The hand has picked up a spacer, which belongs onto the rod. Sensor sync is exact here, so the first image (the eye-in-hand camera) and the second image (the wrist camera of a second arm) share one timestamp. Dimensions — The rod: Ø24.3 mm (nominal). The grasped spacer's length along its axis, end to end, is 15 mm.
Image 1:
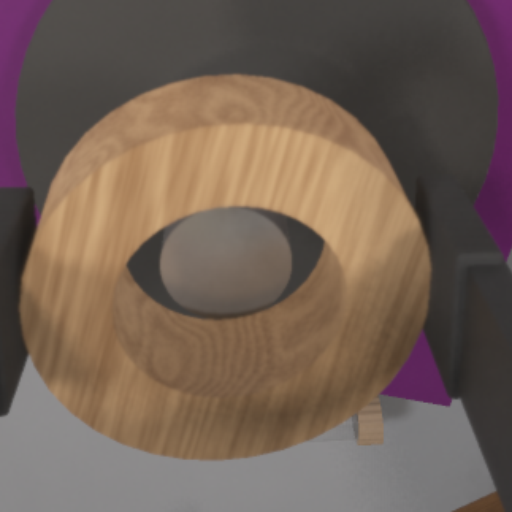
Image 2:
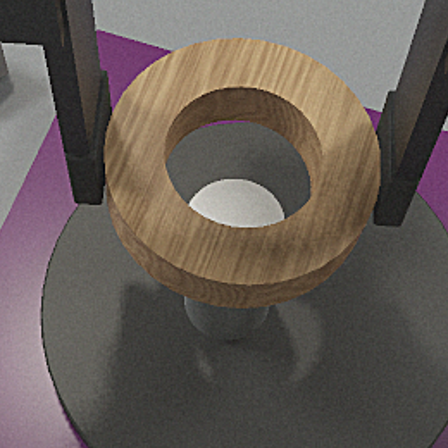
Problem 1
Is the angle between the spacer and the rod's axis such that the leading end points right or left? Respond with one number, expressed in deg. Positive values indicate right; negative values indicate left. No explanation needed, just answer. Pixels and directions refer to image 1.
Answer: -3
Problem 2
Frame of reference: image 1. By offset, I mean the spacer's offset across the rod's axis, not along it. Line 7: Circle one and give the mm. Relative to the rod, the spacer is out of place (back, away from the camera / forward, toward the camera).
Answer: Forward, toward the camera, 8.4 mm
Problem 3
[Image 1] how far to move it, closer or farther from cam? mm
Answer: farther, 8.4 mm
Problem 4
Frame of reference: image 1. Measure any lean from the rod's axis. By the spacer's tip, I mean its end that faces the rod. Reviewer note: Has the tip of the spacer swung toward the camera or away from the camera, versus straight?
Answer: The tip has swung 3° toward the camera.
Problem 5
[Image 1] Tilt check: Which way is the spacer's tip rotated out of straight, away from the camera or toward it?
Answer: The tip is rotated 3° toward the camera.
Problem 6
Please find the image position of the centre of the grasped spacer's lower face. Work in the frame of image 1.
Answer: (225, 236)
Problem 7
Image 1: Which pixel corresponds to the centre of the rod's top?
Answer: (226, 264)
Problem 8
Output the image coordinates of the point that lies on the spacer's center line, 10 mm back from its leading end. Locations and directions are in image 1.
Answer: (228, 280)
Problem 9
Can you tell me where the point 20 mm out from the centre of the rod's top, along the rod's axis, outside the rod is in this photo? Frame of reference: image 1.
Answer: (227, 356)
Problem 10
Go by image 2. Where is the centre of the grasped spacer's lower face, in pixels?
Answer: (237, 185)
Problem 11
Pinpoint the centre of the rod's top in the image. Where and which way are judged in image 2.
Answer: (234, 222)
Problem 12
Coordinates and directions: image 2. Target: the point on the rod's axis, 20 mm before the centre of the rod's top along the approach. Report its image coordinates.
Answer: (239, 180)
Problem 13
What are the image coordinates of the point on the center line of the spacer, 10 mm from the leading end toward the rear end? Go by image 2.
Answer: (241, 165)
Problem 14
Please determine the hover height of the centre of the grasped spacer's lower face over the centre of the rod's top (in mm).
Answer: 3.2
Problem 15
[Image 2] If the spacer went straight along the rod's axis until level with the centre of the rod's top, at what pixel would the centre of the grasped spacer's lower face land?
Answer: (236, 192)
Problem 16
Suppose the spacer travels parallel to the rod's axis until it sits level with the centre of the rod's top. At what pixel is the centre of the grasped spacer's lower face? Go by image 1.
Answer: (225, 225)
